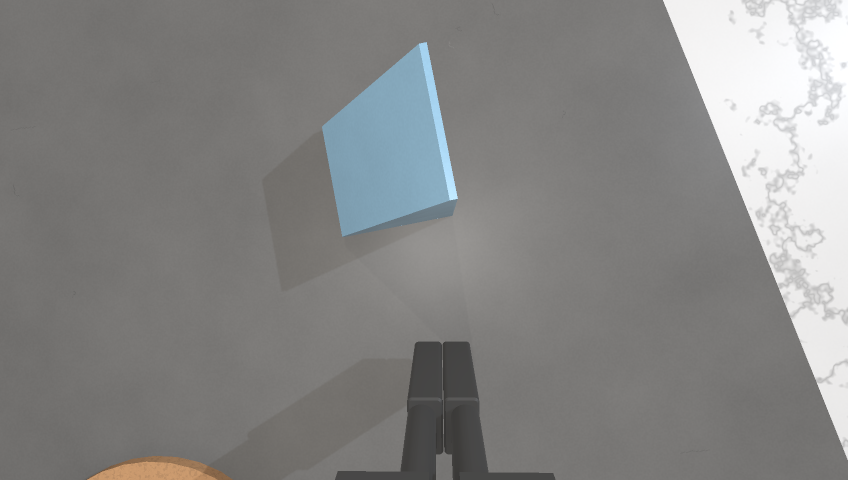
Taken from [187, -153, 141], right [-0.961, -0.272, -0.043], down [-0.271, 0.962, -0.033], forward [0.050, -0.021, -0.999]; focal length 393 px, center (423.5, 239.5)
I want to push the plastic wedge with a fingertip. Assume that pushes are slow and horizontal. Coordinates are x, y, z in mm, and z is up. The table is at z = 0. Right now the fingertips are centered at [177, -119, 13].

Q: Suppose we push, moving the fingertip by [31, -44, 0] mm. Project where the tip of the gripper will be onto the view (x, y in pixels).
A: [387, 206]

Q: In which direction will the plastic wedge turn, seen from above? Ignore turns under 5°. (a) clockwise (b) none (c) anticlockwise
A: a

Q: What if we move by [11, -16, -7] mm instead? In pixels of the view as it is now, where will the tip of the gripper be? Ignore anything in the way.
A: [423, 304]
